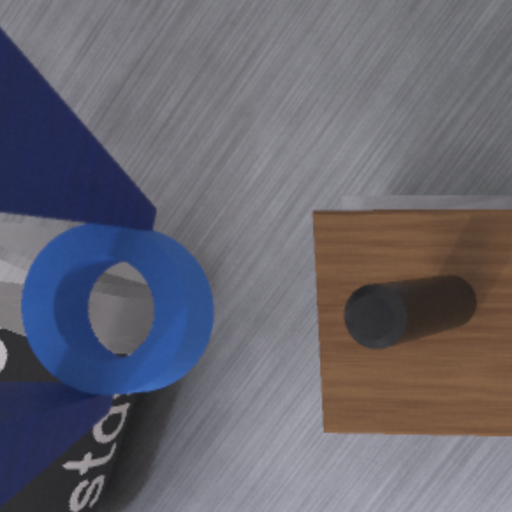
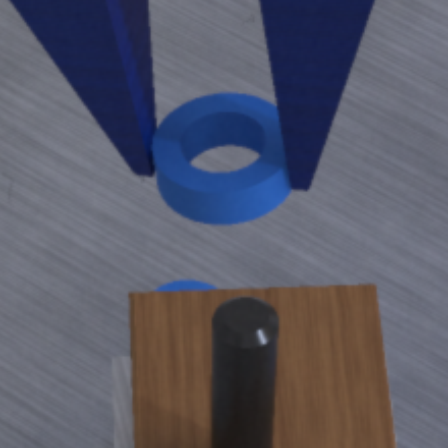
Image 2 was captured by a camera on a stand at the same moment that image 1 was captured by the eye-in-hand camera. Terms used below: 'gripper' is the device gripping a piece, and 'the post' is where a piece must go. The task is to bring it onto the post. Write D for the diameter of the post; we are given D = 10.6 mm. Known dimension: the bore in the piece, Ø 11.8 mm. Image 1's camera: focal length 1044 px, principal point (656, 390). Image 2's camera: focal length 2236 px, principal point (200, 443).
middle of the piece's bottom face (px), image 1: (136, 310)
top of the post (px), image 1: (371, 317)
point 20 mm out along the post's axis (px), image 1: (317, 328)
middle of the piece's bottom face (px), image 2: (226, 175)
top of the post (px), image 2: (245, 315)
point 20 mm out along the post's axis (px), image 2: (248, 229)
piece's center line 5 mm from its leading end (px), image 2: (223, 149)
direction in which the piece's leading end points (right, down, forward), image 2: [0.09, 0.62, 0.78]
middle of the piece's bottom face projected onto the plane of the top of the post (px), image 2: (222, 373)
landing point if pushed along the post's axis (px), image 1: (302, 290)
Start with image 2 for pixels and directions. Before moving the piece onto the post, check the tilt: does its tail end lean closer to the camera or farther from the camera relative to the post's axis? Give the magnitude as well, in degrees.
2.2° farther
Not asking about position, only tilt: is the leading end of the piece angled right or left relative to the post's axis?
right
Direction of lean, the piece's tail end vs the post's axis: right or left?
left
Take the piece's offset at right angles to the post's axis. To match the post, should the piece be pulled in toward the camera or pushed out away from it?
Pushed out
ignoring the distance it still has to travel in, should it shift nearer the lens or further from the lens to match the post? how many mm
further from the lens, 11.7 mm
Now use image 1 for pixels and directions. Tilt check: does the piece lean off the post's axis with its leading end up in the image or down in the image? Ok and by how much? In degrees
4.8° down
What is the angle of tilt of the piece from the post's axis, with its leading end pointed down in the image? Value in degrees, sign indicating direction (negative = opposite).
4.8
